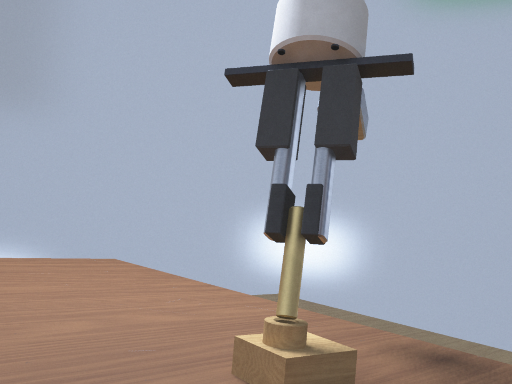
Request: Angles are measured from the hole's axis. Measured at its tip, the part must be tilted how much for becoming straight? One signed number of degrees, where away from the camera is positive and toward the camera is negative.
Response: +17°
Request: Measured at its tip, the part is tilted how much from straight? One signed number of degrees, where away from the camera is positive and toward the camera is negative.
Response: -17°
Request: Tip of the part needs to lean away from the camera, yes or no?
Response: Yes
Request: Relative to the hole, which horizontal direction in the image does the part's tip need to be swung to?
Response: Right
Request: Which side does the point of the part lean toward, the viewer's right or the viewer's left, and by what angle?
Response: The viewer's left, 2°
